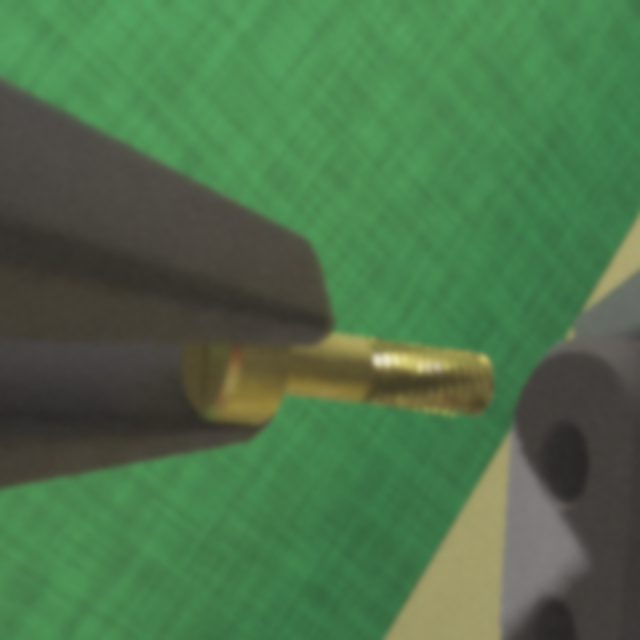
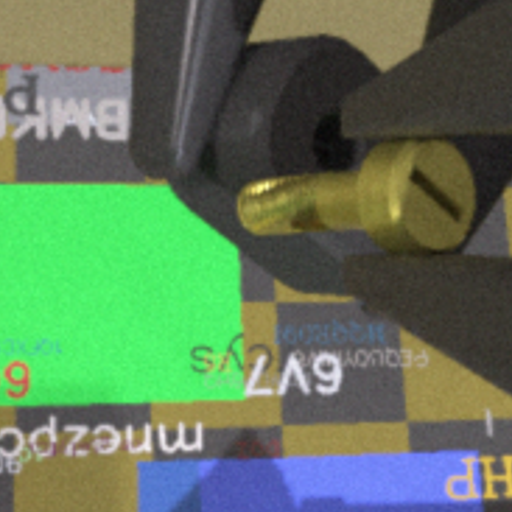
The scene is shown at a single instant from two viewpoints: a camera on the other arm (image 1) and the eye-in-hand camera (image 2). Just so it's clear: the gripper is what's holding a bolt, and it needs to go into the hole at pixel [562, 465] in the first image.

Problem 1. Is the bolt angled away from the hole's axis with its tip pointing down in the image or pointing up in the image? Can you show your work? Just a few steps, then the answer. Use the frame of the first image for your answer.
Tip at x=477, y=385
20 mm back along its center line: x=241, y=354
If it were straight, that would be at x=236, y=362
The difference has a component of 8.5 px up in the image
At about 14.34 px/mm, that's 8.5 / 14.34 = 0.6 mm
Its back end leans asin(0.6 / 20) = 2° that way, so its tip points down in the image
Final answer: Down
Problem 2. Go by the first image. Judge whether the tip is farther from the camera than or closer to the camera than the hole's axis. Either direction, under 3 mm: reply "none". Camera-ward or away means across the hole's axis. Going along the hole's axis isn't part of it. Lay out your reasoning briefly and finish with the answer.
The first image: tip at x=477, y=385, hole at x=562, y=465
The second image: tip at x=258, y=207, hole at x=339, y=144
Let g be the gap along the axis, d the offset away from the first image's camera, and s the offset downward in the first image
s ≈ -5.6 mm
In the first image it looks 7.1 mm out along the axis: 0.82 g + 0.57 d + 0.02 s = 7.1
In the second image it looks -7.5 mm out along the axis: 0.66 g - 0.45 d + 0.61 s = -7.5
Solving: g = 1.2 mm, d = 10.9 mm
Final answer: Farther
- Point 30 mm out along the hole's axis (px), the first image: x=163, y=443
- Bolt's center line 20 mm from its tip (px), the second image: x=413, y=196
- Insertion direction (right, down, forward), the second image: [-0.70, -0.04, 0.72]
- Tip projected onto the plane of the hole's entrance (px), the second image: x=250, y=207
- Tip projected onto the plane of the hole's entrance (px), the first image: x=490, y=386
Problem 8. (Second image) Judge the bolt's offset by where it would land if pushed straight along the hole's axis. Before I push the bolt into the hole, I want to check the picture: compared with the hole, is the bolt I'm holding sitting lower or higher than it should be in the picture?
lower
